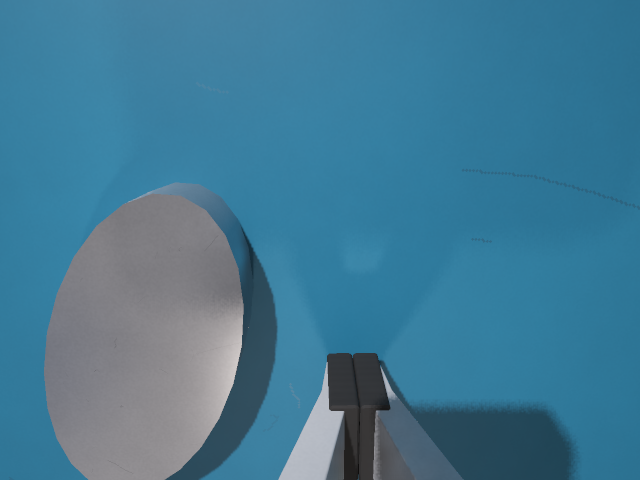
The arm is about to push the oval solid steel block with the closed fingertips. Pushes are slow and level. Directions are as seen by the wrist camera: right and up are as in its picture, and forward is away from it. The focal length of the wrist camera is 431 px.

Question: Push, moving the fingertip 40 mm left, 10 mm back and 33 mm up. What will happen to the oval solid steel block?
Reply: It slides, and turns counterclockwise by about 25° (seen from above).
